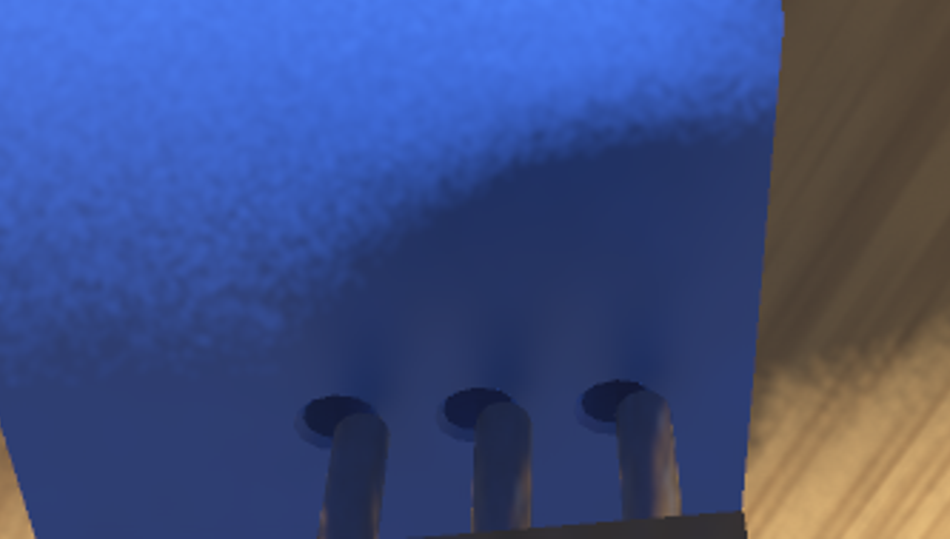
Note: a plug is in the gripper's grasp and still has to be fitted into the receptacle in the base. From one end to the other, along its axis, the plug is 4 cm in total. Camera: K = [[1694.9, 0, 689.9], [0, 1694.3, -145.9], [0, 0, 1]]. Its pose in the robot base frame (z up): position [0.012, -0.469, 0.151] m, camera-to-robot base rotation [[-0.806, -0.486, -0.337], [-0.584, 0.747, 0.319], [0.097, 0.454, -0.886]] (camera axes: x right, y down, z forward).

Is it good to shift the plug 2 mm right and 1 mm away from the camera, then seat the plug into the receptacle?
No. That move goes the wrong way. Swing the plug's tail end 13.5 deg away from the camera, pivoting on its leading end. Roll it 2.2 deg clockwise, as seen from its tail end. Move the plug 2 mm left and 1 mm away from the camera. Then guide it straight in.
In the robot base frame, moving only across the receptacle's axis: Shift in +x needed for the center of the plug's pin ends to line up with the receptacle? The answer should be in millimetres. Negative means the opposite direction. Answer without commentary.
+1
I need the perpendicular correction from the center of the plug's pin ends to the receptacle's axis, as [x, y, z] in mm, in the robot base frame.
[1.1, 2.3, -0.2]
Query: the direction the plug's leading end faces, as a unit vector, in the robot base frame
[-0.07, 0.08, -0.99]
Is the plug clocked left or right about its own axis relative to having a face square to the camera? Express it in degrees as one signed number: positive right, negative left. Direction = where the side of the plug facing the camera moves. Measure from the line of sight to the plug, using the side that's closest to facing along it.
-4.8
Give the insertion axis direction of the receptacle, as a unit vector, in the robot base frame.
[0.07, -0.11, -0.99]
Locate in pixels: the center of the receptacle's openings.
[478, 415]
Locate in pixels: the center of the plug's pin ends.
[503, 424]
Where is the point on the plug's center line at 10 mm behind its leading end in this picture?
[501, 508]
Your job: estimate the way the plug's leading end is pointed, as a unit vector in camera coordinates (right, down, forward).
[-0.09, -0.36, 0.93]
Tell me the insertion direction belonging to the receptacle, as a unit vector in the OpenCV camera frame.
[-0.09, -0.57, 0.82]
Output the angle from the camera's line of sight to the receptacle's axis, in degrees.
52.6 deg
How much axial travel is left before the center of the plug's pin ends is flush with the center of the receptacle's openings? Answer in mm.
2 mm
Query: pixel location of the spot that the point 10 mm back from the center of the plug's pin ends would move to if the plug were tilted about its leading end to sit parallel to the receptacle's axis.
[503, 528]
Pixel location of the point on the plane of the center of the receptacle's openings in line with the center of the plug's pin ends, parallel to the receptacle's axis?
[503, 404]
